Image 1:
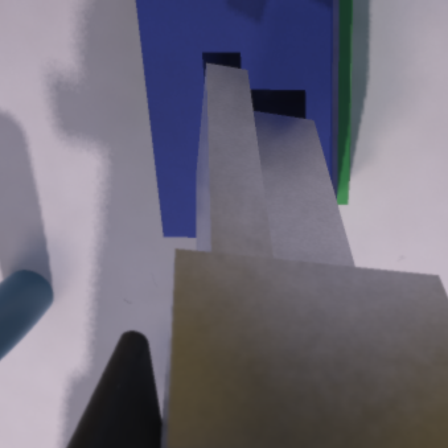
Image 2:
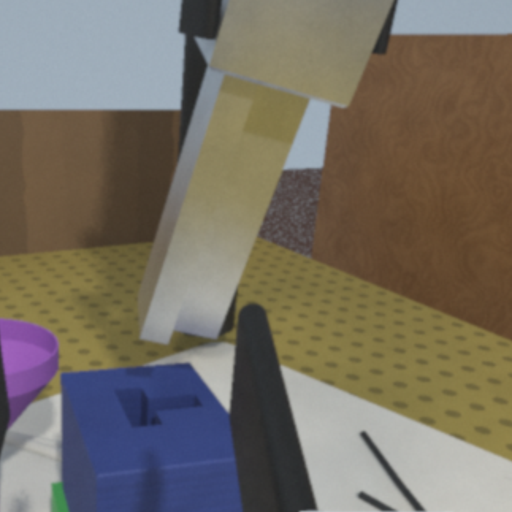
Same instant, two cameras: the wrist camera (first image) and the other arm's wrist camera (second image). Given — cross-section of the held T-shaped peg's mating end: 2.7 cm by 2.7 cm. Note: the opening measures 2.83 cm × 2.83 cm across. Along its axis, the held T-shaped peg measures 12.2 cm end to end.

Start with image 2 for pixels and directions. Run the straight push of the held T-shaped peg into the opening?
No. Tilt the held T-shaped peg's tail end 14° left and 10° to the far side, pivoting on its tip. Twist it 11° counterclockwise, as seen from its tail end. Move the held T-shaped peg 4.1 mm left and 1.3 mm to the near side. Then push it straight in.
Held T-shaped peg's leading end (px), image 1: (257, 128)
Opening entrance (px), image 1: (255, 107)
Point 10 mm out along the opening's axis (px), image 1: (250, 113)
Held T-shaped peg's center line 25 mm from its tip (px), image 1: (264, 177)
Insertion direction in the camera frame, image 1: [0.03, -0.49, 0.87]
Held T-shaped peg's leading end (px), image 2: (177, 324)
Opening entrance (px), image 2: (161, 403)
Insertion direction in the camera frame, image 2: [-0.04, 0.92, 0.38]
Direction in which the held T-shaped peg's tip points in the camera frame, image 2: [-0.27, 0.81, 0.52]
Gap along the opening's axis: 29.9 mm
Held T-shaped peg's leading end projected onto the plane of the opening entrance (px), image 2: (173, 402)
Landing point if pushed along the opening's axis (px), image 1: (271, 107)
